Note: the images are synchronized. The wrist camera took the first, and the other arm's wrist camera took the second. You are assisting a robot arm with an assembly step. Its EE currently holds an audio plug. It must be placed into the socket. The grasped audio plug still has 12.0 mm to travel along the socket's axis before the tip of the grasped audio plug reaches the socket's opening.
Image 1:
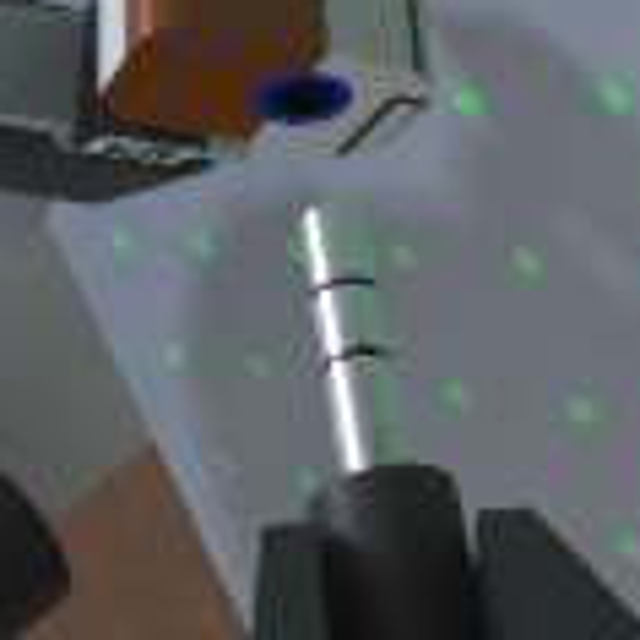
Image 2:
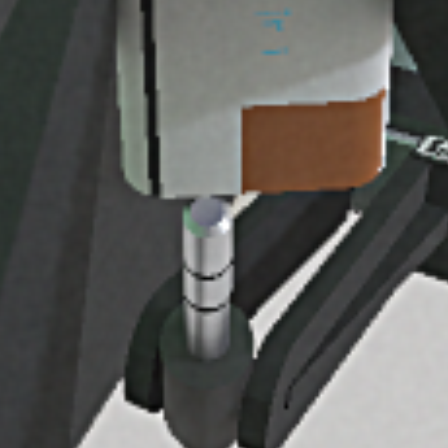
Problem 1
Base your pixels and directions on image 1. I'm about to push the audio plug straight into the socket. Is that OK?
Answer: Not yet. Swing the audio plug's tail end 5° left and 8° away from the camera, pivoting on its tip. Shift the audio plug 1.8 mm left and 1.5 mm toward the camera. Then guide it straight in.
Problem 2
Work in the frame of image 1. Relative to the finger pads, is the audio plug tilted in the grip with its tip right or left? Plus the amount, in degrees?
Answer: left, 5°
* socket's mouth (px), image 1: (302, 98)
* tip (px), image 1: (329, 214)
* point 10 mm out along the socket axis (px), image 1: (309, 190)
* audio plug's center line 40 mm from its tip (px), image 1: (401, 607)
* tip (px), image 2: (207, 211)
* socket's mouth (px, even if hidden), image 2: (224, 135)
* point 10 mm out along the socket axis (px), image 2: (225, 195)
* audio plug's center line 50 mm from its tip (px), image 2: (207, 414)
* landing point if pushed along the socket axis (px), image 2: (206, 138)
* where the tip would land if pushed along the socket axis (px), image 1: (321, 105)
